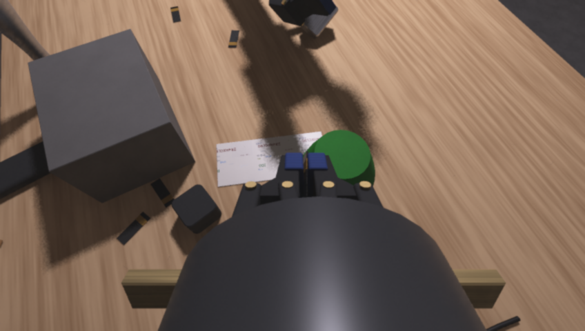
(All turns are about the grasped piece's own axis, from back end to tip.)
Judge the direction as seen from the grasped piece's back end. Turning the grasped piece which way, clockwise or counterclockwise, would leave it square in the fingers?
Counterclockwise
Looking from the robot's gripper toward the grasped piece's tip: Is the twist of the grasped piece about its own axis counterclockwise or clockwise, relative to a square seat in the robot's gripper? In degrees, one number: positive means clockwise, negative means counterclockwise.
9.4
